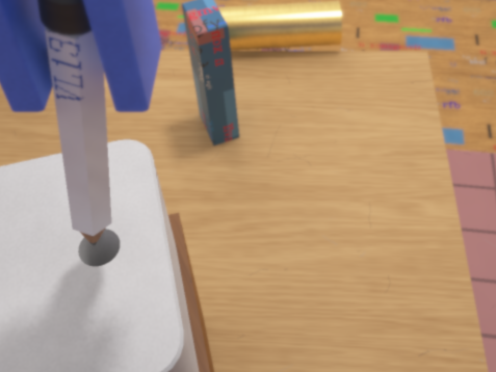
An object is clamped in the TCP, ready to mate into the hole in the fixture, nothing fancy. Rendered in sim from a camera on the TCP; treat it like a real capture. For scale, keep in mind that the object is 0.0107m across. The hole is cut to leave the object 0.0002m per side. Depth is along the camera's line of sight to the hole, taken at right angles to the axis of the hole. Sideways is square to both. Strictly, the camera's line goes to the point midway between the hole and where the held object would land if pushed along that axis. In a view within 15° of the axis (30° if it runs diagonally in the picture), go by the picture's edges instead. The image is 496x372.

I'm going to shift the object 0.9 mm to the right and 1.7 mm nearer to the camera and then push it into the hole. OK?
Not yet. That move goes the wrong way. Swing the object's upper end 8° to the left and 6° further from the camera, pivoting on its bottom. Shift the object 0.9 mm to the right and 1.7 mm further from the camera. Then slide it straight in.
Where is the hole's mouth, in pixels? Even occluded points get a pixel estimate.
(99, 247)
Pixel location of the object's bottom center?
(93, 243)
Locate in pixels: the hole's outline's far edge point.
(92, 231)
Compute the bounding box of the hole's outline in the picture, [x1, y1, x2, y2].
[78, 228, 120, 266]
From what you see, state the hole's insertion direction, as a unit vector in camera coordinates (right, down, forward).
[0.05, 0.71, 0.71]
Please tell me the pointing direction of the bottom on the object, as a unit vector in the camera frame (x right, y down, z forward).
[-0.12, 0.69, 0.72]
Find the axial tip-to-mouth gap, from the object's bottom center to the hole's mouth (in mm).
5.2
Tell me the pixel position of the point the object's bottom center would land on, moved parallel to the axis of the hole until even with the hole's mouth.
(98, 253)
